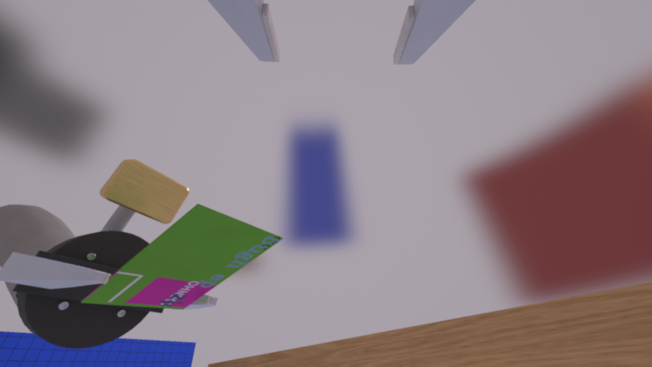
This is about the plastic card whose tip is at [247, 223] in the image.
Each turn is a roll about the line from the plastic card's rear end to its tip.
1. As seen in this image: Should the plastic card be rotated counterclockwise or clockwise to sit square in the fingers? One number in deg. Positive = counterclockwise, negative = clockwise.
-5
